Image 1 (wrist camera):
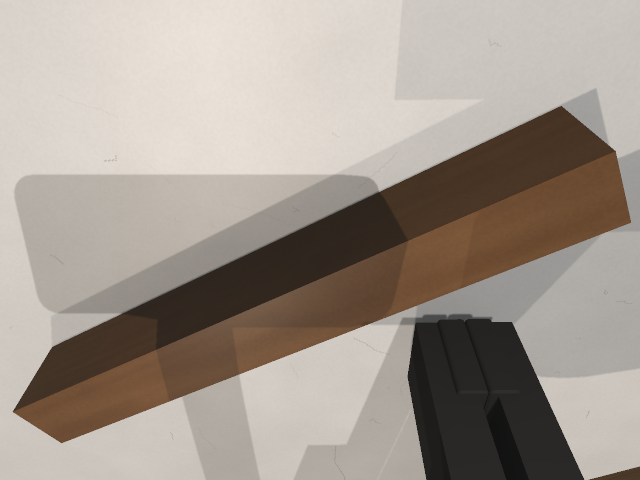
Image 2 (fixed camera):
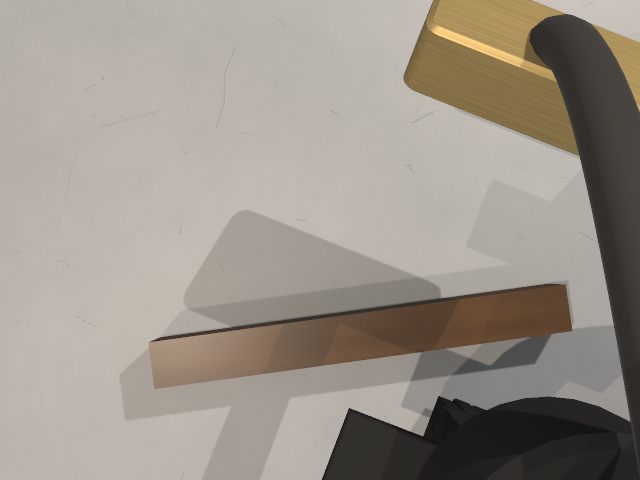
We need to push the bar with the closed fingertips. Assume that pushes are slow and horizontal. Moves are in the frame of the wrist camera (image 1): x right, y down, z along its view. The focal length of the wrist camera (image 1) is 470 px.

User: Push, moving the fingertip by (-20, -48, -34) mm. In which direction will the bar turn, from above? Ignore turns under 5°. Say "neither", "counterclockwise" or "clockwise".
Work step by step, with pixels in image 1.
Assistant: The push goes from (457, 350) to (408, 162).
In image 1, it goes mostly up.
The center of mass is at (275, 299). Projected to the push's height, it's at (275, 292).
The push's line passes right of the center of mass.
Pushing up, right of the center of mass, turns it counterclockwise.
Answer: counterclockwise
